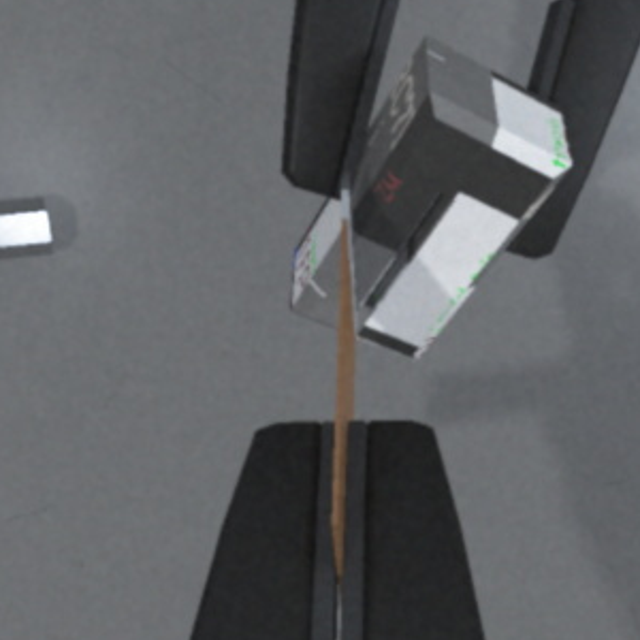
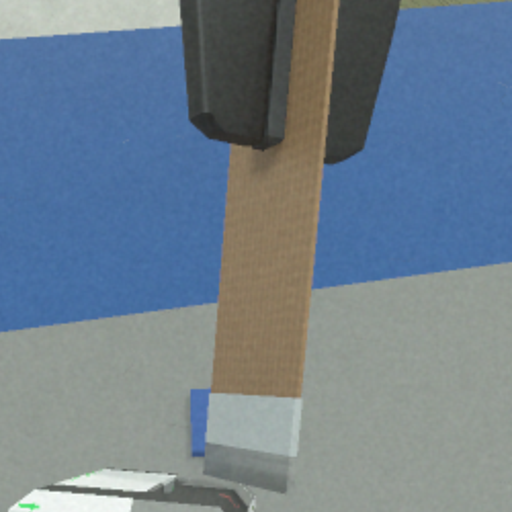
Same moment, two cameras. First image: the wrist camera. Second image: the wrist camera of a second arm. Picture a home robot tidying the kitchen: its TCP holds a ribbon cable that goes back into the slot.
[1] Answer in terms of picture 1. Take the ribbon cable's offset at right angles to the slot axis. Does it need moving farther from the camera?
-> Yes.
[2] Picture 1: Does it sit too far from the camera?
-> No.
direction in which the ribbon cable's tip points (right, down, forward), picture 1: [-0.02, -0.75, 0.66]
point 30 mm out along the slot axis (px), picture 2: (191, 211)
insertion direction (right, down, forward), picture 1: [-0.02, -0.76, 0.65]
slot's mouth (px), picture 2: (171, 484)
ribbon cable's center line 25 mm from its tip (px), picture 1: (347, 367)
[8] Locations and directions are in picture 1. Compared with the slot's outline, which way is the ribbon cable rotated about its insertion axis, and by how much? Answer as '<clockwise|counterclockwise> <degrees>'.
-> counterclockwise 30
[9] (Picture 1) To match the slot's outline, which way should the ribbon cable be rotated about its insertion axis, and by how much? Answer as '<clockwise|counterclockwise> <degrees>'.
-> clockwise 30
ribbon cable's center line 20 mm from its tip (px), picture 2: (260, 304)
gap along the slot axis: 0.7 mm
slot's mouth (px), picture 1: (405, 255)
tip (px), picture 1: (350, 237)
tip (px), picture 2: (244, 483)
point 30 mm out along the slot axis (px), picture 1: (409, 414)
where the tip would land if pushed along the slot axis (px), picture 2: (243, 490)
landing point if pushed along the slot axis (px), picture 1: (350, 233)
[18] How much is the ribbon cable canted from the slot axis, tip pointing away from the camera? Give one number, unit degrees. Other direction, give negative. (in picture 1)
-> 0
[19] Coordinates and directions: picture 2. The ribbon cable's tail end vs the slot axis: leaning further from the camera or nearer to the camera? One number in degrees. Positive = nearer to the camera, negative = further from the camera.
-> 0
